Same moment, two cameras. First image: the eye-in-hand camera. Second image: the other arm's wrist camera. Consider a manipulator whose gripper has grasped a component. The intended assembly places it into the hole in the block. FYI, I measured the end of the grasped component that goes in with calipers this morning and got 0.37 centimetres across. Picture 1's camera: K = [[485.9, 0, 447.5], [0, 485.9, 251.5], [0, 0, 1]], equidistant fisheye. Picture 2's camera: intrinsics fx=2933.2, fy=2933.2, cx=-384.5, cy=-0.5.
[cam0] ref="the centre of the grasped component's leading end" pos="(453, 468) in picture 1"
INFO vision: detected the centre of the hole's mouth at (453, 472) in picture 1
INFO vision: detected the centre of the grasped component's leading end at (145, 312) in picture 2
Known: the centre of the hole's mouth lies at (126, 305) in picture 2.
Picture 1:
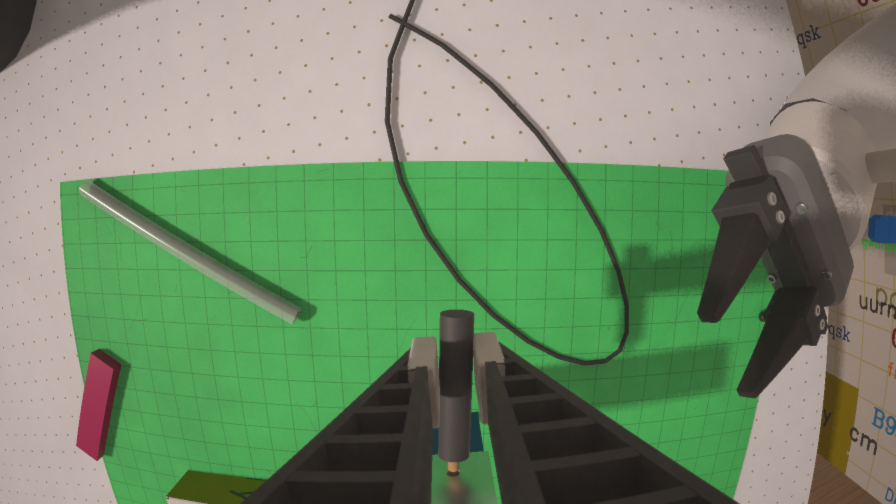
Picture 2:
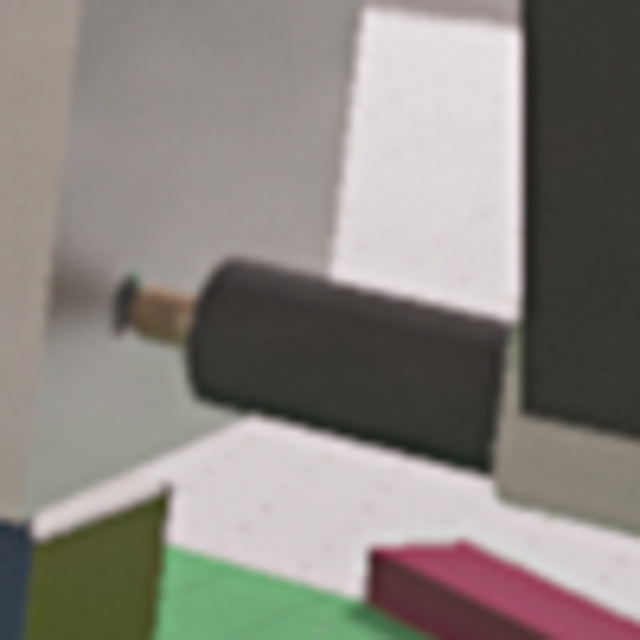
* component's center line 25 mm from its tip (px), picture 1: (455, 400)
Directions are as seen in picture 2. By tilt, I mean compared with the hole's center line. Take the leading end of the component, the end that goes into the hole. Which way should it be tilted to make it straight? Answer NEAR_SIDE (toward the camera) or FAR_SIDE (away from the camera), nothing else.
NEAR_SIDE
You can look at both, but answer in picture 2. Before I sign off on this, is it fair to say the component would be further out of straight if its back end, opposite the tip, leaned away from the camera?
No
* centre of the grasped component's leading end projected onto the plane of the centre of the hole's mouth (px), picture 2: (124, 307)
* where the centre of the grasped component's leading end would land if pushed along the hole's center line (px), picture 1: (453, 472)
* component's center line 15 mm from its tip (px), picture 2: (357, 364)
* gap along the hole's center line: 1.5 mm
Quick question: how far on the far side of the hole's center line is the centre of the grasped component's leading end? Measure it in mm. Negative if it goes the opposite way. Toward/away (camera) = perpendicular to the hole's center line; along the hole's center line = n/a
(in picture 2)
-0.2
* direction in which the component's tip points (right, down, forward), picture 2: [-0.77, -0.15, 0.62]
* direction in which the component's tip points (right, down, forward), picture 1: [-0.02, 0.99, 0.13]
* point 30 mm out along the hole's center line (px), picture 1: (446, 390)
